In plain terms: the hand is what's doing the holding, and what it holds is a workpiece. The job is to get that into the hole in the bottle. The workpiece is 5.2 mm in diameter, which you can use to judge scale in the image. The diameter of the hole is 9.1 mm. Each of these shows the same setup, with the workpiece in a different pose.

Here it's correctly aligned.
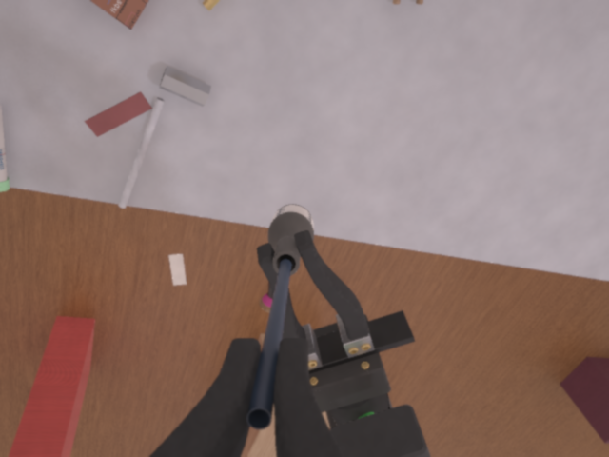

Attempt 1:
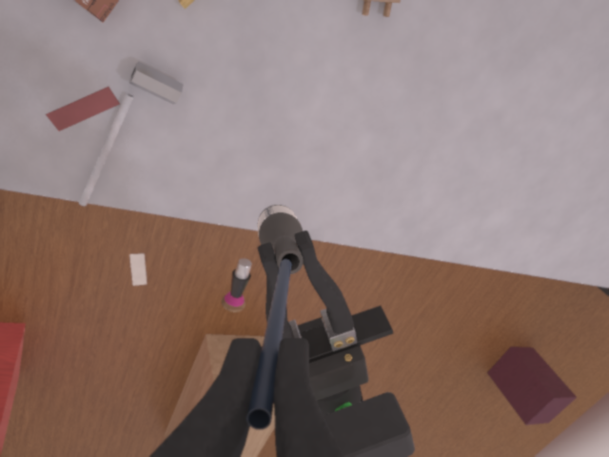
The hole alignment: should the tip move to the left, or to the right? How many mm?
right, 2.4 mm
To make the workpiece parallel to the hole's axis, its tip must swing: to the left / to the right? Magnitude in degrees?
left, 7°
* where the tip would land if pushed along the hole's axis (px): [283, 257]

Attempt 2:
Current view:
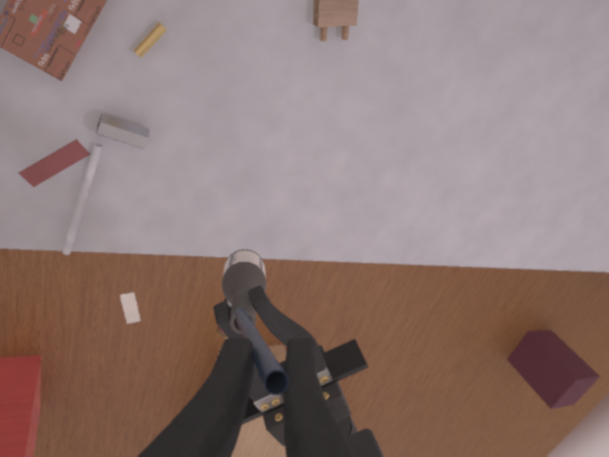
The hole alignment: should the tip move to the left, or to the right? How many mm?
right, 1.7 mm
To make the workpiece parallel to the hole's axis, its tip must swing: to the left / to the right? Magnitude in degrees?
right, 4°
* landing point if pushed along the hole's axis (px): [240, 302]

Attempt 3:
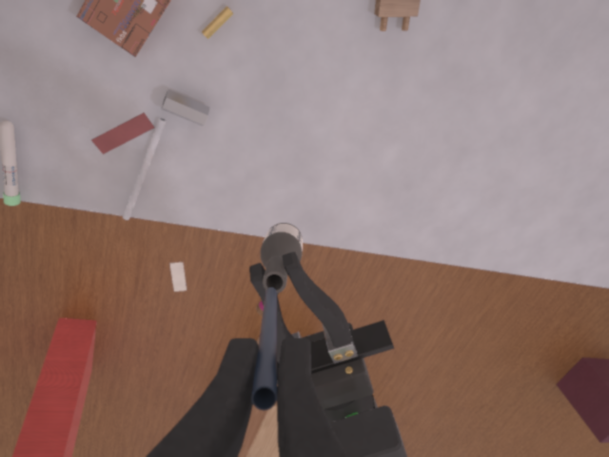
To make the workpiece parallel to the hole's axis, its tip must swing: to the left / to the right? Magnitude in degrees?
right, 2°
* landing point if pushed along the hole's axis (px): [275, 274]

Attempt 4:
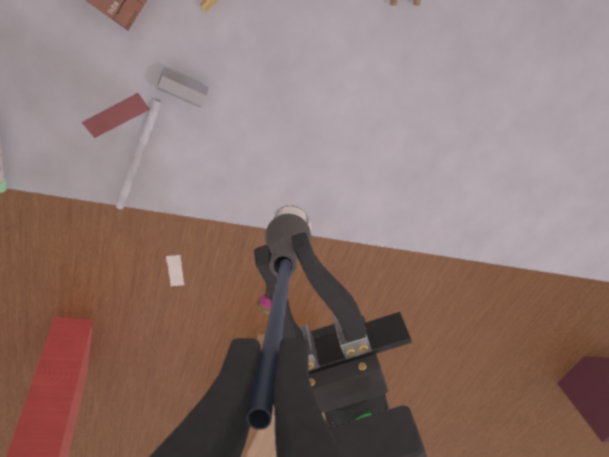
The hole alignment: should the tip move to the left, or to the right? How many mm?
left, 1.2 mm
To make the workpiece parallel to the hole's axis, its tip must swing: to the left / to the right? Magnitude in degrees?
0°
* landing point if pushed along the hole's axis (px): [286, 263]
